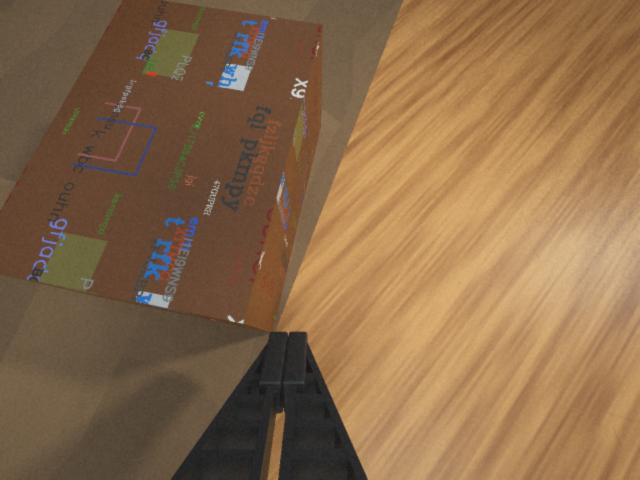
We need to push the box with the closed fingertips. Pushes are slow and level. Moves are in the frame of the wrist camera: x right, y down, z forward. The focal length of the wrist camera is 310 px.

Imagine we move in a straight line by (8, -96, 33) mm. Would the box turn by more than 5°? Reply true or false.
false

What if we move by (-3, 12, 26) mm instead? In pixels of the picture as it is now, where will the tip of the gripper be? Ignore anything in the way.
(289, 353)

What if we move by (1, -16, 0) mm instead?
(291, 300)

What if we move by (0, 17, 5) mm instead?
(290, 386)

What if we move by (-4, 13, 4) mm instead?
(280, 376)

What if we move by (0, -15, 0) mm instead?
(289, 303)

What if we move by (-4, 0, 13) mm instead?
(282, 334)

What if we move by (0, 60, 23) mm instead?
(293, 465)
